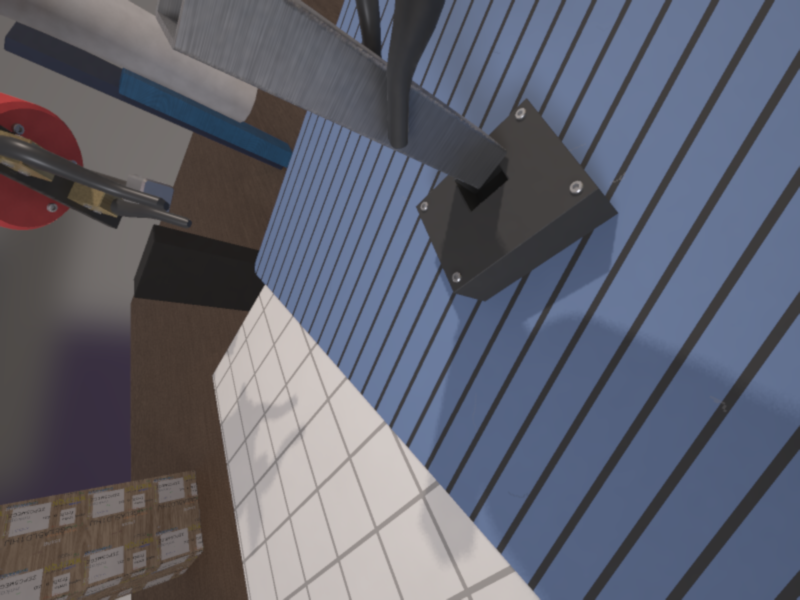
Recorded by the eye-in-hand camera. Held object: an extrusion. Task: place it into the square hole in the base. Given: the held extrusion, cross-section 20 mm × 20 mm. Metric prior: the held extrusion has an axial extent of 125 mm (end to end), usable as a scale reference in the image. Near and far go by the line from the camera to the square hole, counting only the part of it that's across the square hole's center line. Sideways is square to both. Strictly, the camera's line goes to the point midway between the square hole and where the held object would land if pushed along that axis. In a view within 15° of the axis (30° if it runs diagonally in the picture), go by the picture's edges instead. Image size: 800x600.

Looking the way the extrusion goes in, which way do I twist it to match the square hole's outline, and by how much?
Clockwise, 11°
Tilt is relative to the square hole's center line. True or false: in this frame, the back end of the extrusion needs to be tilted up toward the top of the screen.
True
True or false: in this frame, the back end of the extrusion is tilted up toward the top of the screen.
False
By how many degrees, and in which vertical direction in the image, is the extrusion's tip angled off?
5° up
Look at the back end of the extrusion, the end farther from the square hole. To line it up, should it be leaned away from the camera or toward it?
Away
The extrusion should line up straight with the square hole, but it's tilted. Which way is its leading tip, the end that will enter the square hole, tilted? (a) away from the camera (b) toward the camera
a
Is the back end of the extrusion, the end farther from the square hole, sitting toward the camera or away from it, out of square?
Toward the camera
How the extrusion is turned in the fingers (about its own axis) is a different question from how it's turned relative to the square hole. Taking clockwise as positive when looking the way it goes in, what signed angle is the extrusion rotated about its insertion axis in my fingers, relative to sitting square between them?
-11°
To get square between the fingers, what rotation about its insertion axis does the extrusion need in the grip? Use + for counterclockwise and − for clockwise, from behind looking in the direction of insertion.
-11°
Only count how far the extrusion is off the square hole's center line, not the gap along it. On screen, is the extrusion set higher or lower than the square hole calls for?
higher
